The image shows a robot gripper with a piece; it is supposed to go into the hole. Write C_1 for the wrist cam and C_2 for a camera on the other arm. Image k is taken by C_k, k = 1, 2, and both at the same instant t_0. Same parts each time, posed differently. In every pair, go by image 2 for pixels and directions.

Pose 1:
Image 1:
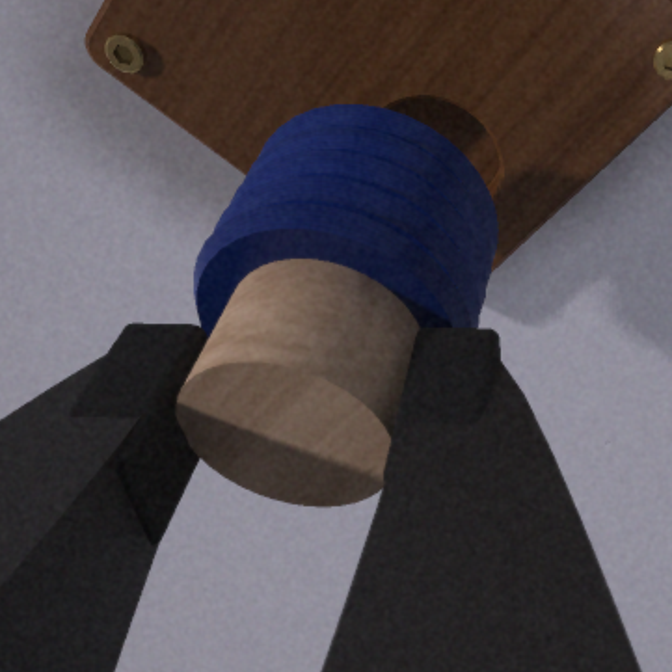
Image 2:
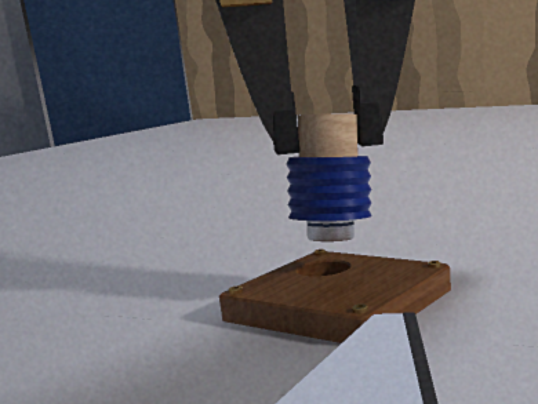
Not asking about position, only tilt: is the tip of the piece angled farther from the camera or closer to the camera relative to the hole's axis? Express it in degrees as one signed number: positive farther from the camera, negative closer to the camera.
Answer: -6.5
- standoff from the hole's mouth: 12.5 mm

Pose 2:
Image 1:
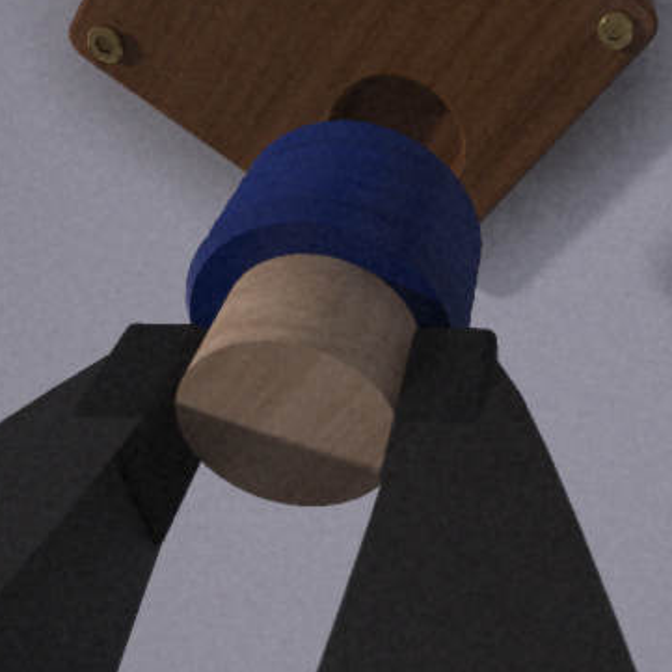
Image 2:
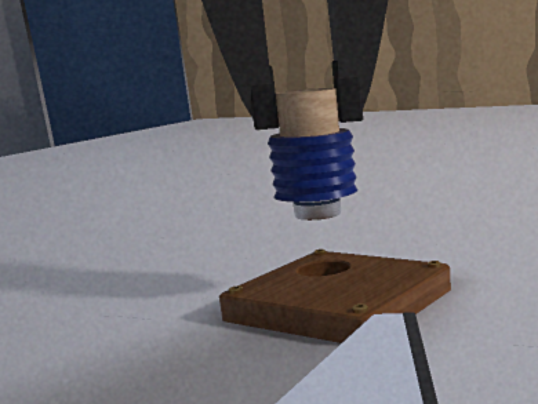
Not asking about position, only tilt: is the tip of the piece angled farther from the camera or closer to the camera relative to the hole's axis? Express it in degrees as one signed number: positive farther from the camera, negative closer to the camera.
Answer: 0.0
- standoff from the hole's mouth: 21.7 mm
